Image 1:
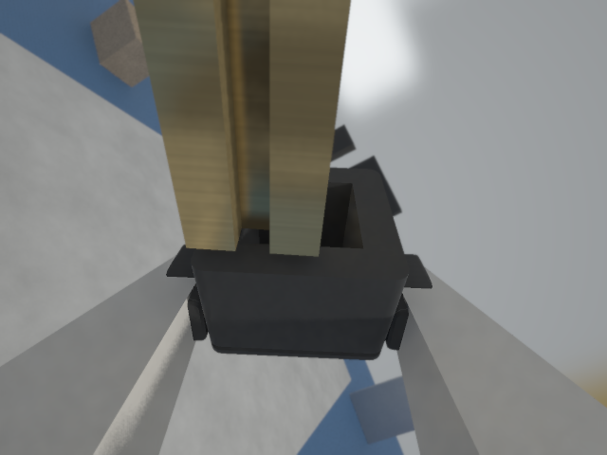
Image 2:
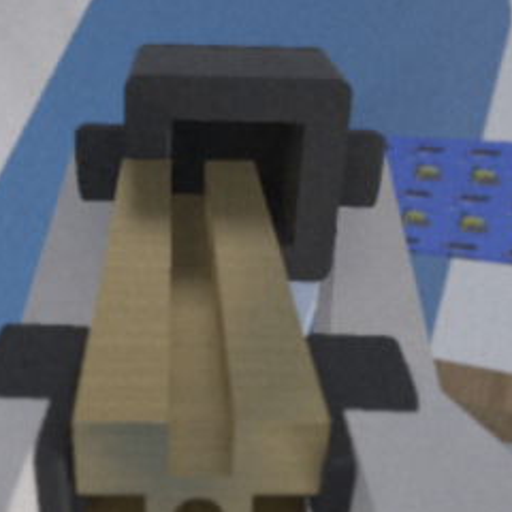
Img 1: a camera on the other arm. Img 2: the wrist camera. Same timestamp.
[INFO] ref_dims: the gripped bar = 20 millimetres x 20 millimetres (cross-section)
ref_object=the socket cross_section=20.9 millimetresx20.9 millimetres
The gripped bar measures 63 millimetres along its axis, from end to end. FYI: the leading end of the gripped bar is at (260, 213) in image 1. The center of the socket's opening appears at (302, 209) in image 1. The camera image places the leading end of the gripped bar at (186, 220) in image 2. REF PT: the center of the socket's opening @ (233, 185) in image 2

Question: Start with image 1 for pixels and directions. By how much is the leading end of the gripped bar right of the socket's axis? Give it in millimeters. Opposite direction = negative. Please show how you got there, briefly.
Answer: Tip at (260, 213), socket at (302, 209)
Gap along the axis ≈ 2.4 mm
Pushed straight in, it lands at (261, 224)
Its miss has a component of 41.2 px left
Scale that way ≈ 5.4 px/mm
Offset = 41.2 / 5.4 = 7.6 mm
Answer: -7.6

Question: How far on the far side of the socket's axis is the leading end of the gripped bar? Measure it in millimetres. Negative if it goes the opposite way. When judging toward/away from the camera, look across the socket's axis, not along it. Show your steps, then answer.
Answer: Image 1: tip at (260, 213), socket at (302, 209)
Image 2: tip at (186, 220), socket at (233, 185)
Let g be the gap along the axis, d the offset away from image 1's camera, and s the offset to the right in image 1
s ≈ -7.6 mm
In image 1 it looks -1.1 mm out along the axis: 0.81 g + 0.58 d + 0.04 s = -1.1
In image 2 it looks 4.5 mm out along the axis: 0.36 g - 0.93 d + 0.09 s = 4.5
Solving: g = 2.4 mm, d = -4.7 mm
Answer: -4.7

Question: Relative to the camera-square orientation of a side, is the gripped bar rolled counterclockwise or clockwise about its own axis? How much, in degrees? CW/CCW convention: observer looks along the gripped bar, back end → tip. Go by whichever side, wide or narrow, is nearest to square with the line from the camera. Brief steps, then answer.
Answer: Across its tip, its midline runs from (203, 209) to (317, 217)
Square to the camera, that would run from (201, 214) to (317, 212)
So it's rolled about 8° clockwise
Answer: clockwise, 8°

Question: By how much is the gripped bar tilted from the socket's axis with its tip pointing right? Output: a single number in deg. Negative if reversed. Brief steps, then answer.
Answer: Tip at (260, 213)
20 mm back along its center line: (258, 94)
If it were straight, that would be at (254, 95)
The difference has a component of 3.8 px right
At about 7.39 px/mm, that's 3.8 / 7.39 = 0.5 mm
Its back end leans asin(0.5 / 20) = 1° that way, so its tip points left
Answer: -1
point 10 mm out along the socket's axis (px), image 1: (304, 161)
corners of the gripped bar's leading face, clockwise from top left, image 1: (216, 180), (317, 187), (318, 256), (186, 247)
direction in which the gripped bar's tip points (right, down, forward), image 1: [-0.06, 0.77, 0.63]
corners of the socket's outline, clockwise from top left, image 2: (168, 119), (305, 122), (293, 246), (167, 243)
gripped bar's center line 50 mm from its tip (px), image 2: (194, 419)
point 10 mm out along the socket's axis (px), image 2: (236, 210)
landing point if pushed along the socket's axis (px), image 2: (187, 214)
